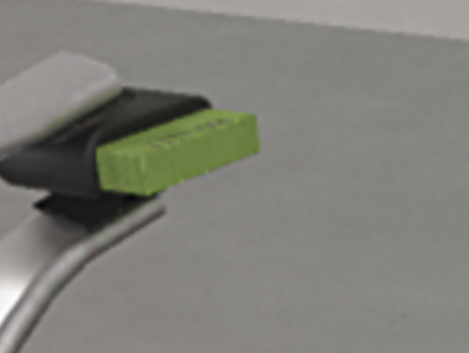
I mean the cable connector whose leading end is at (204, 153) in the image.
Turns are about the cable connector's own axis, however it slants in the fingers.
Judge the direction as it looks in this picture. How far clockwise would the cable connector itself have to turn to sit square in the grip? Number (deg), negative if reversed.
-17
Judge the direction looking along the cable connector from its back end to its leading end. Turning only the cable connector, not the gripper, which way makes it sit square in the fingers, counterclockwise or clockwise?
Clockwise
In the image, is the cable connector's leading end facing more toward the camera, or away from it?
Toward
